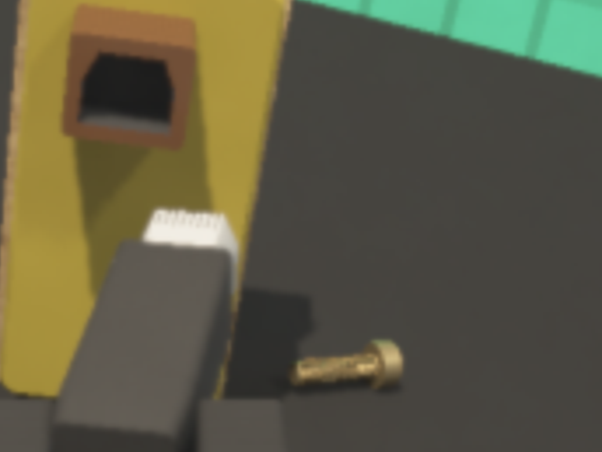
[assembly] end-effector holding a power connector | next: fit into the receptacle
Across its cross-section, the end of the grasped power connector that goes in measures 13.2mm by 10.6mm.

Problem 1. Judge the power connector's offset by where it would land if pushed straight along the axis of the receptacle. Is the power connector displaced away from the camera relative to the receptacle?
Yes
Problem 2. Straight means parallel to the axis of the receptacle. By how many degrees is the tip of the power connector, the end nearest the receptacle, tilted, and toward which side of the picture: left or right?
9.6° to the right
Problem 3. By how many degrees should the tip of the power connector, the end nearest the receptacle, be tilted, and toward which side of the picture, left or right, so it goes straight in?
9.6° to the left
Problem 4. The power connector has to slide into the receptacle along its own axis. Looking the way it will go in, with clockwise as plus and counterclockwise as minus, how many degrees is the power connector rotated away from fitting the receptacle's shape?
-7.6°
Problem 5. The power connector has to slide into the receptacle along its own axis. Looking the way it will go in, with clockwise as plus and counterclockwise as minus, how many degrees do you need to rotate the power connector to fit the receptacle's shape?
+7.6°
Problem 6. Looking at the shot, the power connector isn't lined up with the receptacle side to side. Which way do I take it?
Left
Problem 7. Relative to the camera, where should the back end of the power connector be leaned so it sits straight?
Toward the camera
